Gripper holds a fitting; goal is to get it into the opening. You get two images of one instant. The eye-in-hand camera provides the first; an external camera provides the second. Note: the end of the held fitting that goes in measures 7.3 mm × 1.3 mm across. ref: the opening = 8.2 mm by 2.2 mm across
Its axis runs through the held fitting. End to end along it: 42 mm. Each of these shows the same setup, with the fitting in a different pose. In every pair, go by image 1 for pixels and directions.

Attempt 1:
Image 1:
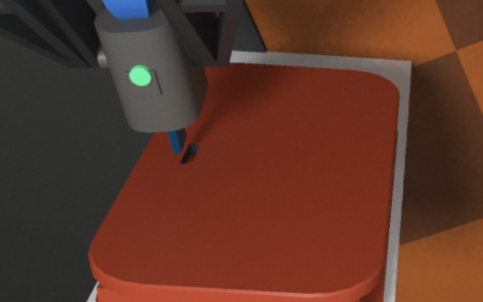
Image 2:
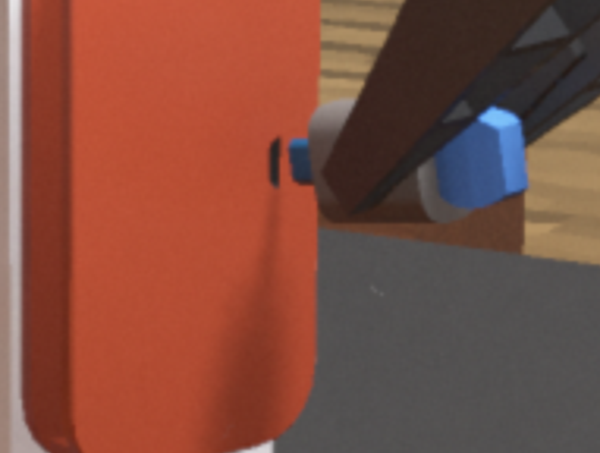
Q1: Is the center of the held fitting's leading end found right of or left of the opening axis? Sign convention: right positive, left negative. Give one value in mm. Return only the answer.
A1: -1.5
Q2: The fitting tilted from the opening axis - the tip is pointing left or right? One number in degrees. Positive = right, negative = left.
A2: 9
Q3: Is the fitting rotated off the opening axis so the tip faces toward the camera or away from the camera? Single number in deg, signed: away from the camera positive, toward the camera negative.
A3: 8
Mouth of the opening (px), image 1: (190,153)

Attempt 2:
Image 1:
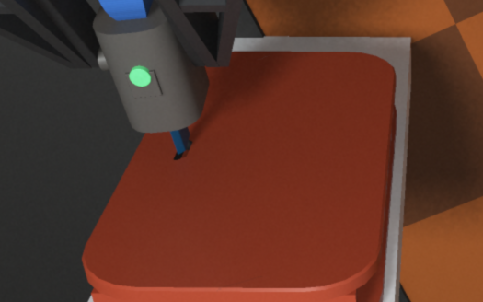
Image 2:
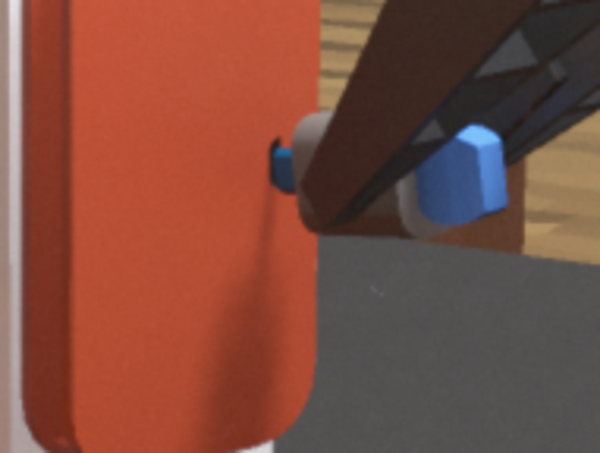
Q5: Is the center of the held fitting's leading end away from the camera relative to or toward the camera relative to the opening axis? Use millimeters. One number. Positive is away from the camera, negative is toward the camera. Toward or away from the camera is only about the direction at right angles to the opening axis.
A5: 1.2
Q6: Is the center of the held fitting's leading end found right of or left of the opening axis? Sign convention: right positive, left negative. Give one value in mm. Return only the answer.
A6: 0.4
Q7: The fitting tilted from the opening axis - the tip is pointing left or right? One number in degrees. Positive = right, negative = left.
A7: 7
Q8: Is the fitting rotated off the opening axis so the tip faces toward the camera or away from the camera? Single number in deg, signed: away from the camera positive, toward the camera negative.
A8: 7
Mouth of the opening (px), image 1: (183,149)
